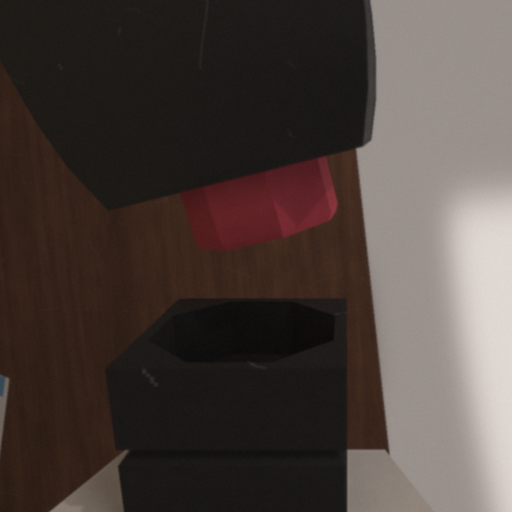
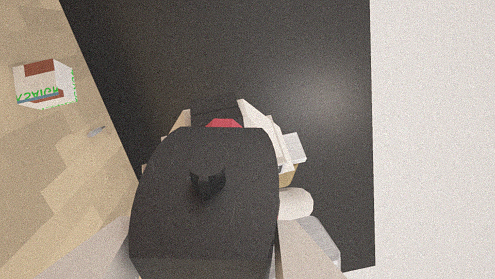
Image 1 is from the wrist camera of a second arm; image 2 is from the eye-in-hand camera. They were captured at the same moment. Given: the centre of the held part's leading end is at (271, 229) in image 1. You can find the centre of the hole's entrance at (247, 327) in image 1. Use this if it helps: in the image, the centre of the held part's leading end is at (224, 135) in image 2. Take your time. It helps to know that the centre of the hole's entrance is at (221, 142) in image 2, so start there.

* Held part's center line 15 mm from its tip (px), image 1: (232, 97)
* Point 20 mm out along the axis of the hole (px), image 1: (237, 125)
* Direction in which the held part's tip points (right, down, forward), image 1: [0.24, 0.93, 0.27]
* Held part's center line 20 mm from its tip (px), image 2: (218, 176)
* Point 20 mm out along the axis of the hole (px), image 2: (229, 176)
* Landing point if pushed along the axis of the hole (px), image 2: (221, 123)
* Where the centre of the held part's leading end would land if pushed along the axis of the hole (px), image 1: (273, 300)

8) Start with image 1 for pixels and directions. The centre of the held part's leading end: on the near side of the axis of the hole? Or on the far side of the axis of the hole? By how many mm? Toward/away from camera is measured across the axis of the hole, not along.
9 mm to the far side

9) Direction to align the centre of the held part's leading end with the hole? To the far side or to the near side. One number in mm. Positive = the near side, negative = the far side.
9

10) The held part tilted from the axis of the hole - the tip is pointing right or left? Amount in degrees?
14° right

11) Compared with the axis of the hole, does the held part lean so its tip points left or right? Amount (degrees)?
14° right

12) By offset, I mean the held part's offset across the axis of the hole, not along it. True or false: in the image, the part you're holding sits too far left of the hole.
False

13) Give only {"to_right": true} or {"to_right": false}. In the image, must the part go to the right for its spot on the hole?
{"to_right": false}
